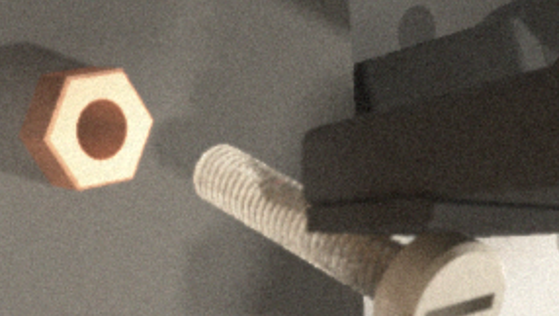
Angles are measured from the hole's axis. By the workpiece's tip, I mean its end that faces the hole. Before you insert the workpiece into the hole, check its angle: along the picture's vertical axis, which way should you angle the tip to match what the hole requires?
Down
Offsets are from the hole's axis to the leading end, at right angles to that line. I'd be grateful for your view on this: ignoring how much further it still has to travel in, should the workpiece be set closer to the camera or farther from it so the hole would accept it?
closer
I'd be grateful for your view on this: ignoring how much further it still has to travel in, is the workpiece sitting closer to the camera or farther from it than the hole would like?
farther
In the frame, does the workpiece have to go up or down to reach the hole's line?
It has to go up in the frame.
